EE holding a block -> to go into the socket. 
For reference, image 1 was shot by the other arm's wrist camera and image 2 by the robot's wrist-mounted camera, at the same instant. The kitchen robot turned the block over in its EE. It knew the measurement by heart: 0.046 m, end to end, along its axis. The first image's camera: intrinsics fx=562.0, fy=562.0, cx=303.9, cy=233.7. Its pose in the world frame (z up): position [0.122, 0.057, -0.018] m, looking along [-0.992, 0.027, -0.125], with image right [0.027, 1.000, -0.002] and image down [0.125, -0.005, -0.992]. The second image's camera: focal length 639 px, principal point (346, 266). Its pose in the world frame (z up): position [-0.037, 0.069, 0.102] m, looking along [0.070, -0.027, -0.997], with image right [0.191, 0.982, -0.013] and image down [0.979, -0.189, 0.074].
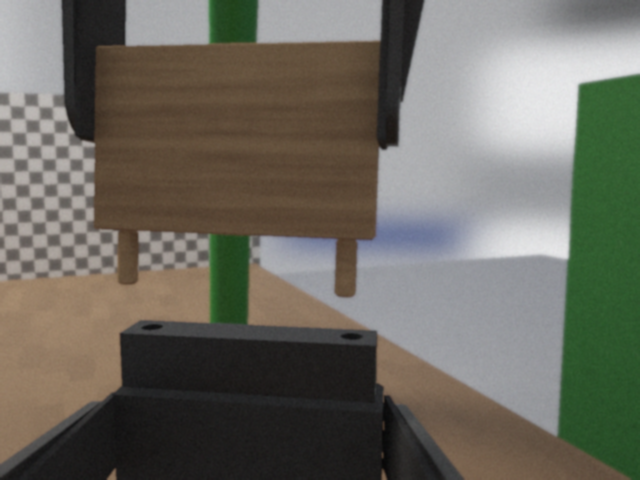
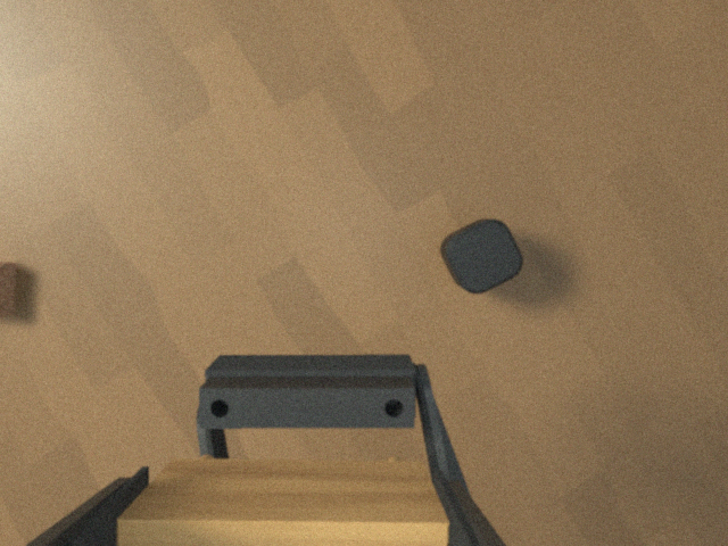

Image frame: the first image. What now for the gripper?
Tilt the block's back end 2° left and 5° to the near side, pivoting on its leading end. Move the block 3.2 mm right and 9.2 mm to the far side. Then slide it straight in.

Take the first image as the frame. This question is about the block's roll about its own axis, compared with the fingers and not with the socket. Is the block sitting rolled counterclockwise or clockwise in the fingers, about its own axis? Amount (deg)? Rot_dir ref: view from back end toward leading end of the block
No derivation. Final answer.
0°
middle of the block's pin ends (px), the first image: (232, 290)
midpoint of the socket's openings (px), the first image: (249, 331)
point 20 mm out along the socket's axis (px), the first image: (247, 237)
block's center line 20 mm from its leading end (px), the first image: (235, 185)
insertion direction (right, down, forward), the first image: [0.00, 0.99, 0.13]
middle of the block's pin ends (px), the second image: (301, 463)
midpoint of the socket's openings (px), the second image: (306, 408)
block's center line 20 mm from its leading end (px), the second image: (294, 493)
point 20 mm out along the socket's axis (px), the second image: (299, 435)
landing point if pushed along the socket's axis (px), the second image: (304, 446)
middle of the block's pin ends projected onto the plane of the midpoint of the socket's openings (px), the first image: (233, 346)

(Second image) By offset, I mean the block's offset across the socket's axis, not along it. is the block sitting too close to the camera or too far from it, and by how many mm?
too far from the camera, 9.6 mm

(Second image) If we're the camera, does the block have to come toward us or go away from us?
toward us
